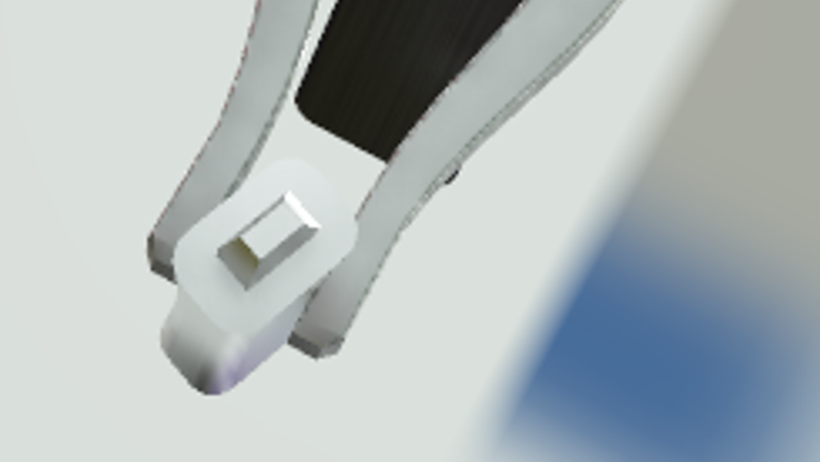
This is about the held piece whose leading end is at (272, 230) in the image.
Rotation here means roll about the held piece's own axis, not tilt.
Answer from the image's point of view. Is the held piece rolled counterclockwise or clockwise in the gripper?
Clockwise
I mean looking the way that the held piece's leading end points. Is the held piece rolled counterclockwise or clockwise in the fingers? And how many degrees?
Counterclockwise, 21°
